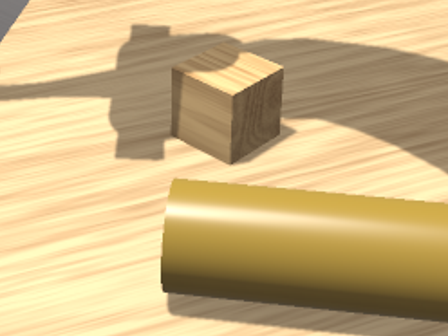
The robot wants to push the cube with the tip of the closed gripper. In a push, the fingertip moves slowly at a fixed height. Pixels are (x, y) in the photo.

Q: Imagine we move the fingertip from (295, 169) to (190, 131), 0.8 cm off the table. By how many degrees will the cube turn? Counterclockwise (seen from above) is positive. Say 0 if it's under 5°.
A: -46
